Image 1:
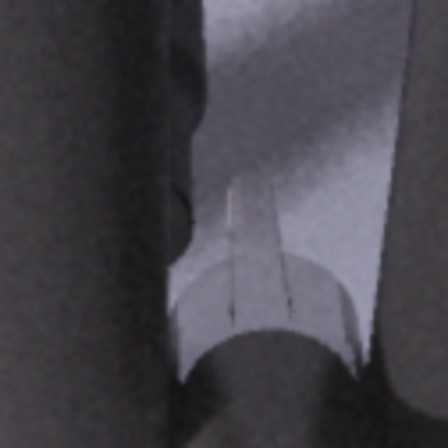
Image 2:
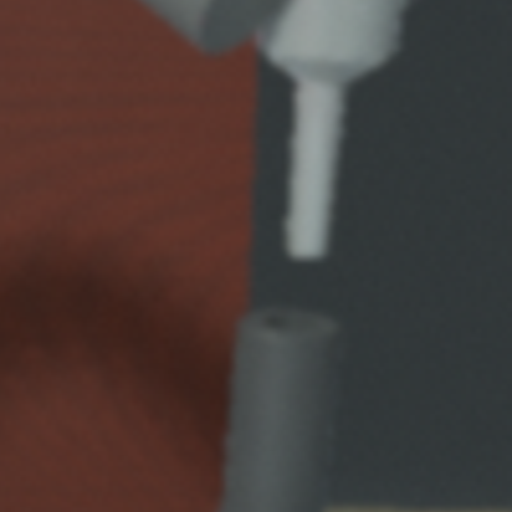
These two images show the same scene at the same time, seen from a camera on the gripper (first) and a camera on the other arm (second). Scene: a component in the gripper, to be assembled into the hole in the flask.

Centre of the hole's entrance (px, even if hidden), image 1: [132, 227]
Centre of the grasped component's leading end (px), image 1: [251, 193]
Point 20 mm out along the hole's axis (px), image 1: [132, 371]
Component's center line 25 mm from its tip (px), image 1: [266, 380]
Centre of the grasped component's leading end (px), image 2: [306, 252]
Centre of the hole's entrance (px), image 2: [290, 322]
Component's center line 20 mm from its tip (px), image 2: [325, 41]
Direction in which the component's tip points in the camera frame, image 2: [0.00, 0.94, 0.33]
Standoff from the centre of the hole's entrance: 4.2 mm
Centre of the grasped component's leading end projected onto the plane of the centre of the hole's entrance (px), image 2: [302, 295]
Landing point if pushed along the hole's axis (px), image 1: [249, 166]
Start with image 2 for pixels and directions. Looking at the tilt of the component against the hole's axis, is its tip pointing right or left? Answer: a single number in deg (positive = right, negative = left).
0
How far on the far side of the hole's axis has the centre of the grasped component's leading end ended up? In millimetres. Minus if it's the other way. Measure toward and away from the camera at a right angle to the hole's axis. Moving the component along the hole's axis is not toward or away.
9.8
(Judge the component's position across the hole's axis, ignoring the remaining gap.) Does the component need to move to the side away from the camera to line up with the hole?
No
